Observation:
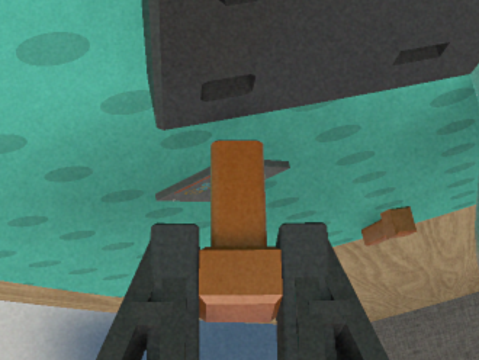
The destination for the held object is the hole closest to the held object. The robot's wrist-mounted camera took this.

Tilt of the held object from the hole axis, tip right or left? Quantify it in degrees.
Right, 9.9°
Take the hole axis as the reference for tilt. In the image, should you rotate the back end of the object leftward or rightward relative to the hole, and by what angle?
Rightward, 9.9°
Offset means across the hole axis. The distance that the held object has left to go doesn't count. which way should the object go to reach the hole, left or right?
right
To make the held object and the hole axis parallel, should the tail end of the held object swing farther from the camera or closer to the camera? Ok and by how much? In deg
Farther, 12.1°
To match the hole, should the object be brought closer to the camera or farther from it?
Closer
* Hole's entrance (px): (227, 88)
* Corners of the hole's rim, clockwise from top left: (201, 82), (256, 72), (251, 93), (200, 102)
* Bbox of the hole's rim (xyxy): [200, 72, 256, 102]
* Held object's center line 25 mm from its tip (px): (239, 296)
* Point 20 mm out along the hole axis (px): (254, 204)
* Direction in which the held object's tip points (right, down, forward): [0.00, -0.81, 0.59]
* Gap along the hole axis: 9.7 mm
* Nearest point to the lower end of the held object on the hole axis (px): (240, 143)
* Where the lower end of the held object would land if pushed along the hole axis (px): (224, 97)
